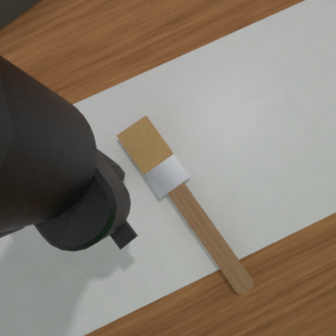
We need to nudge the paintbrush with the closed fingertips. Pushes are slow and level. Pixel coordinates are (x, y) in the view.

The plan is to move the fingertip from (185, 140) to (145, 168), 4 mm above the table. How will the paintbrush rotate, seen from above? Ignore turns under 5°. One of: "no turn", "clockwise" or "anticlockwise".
anticlockwise
